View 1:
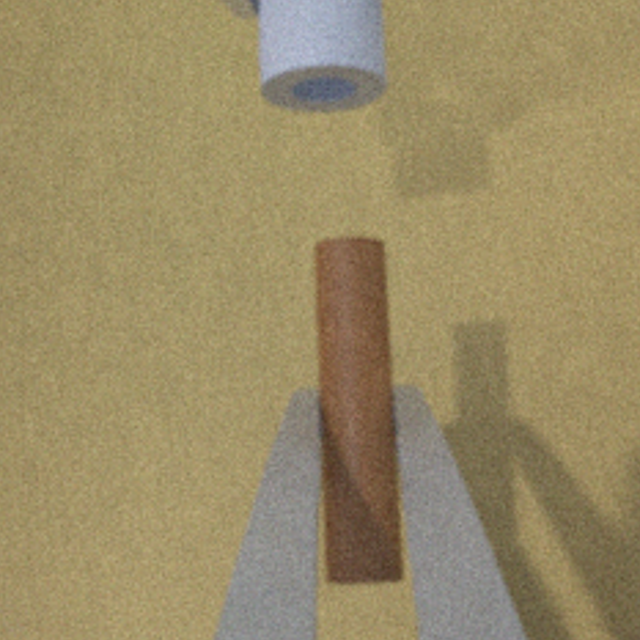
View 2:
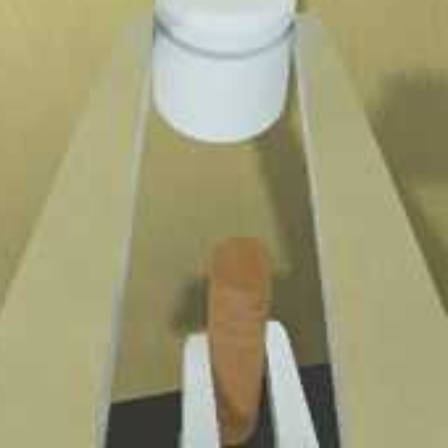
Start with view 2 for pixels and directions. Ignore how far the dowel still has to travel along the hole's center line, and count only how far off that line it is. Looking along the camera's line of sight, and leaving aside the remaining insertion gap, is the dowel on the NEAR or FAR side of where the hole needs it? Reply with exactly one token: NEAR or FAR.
NEAR
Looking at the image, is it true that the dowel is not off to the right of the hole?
No
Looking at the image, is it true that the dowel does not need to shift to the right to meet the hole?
Yes
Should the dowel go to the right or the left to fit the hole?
It should go to the left.
